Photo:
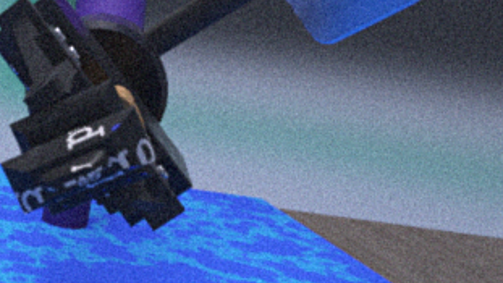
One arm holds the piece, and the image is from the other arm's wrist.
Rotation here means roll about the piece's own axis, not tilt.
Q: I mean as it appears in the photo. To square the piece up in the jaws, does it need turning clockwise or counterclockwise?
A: counterclockwise
